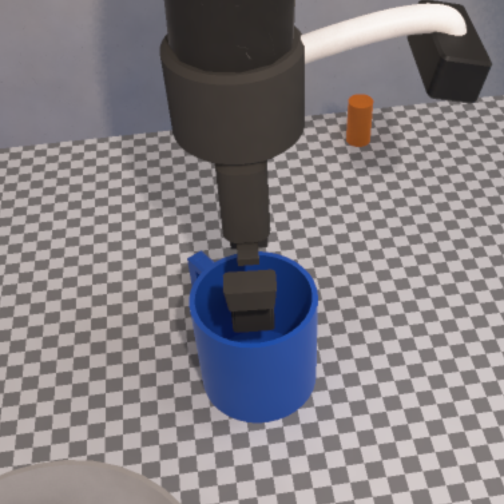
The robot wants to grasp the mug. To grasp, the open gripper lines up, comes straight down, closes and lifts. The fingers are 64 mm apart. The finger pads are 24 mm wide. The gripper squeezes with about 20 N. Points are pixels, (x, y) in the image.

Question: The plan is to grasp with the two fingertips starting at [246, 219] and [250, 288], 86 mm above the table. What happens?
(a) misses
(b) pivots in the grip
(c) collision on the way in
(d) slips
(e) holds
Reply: a
